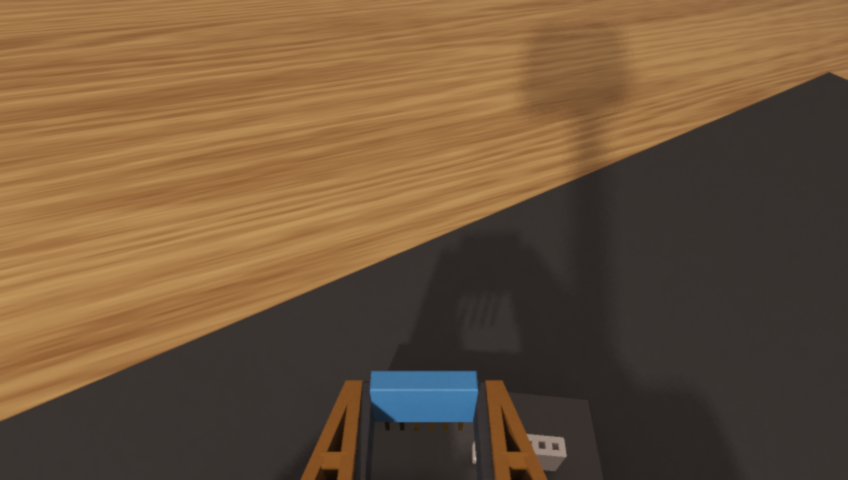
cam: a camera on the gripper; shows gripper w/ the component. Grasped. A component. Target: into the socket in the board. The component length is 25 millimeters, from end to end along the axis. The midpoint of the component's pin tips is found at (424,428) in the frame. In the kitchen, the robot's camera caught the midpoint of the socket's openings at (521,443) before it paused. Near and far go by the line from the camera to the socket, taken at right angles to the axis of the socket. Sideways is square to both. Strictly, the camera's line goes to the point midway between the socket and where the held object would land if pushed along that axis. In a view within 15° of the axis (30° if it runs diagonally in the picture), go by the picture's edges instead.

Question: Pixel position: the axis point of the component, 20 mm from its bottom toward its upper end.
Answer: (424,390)
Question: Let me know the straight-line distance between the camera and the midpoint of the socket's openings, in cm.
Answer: 13.7 cm
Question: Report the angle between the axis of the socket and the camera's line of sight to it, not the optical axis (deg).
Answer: 26.9°
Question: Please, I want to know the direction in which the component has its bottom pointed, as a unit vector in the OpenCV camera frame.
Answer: [0.00, 0.68, 0.73]
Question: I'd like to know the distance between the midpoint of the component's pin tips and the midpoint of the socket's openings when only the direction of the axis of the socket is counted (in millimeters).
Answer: 7 mm
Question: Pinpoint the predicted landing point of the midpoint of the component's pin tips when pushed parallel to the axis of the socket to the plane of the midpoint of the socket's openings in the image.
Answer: (421,440)
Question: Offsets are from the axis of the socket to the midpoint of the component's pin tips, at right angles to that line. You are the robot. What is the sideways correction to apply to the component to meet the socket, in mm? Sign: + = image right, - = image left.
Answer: +23 mm
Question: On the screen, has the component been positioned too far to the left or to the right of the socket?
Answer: It has been positioned too far to the left.
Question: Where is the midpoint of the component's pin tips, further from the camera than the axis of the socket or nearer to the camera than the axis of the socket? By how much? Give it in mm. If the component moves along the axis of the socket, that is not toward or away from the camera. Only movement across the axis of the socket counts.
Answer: nearer, 11 mm
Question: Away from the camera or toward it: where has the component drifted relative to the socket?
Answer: Toward it
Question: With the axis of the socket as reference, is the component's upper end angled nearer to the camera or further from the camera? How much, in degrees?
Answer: nearer, 3.5°
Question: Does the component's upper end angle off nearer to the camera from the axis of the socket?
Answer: yes
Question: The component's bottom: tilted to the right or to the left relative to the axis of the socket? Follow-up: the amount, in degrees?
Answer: right, 3.8°
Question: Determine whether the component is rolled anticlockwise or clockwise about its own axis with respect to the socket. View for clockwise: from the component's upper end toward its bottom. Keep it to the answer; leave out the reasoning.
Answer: anticlockwise
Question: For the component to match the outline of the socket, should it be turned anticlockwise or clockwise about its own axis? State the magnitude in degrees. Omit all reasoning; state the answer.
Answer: clockwise, 3.4°
